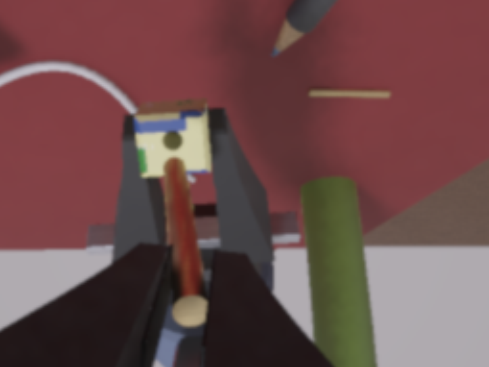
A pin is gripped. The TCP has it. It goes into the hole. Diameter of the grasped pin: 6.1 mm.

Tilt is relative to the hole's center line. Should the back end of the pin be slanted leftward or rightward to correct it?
It should be slanted leftward.

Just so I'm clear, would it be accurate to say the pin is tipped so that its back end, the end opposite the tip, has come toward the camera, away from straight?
No

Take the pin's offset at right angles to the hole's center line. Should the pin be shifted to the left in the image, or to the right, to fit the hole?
It should be shifted to the left.

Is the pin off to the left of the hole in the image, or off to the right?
It's off to the right.

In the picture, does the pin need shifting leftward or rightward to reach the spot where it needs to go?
It needs shifting leftward.
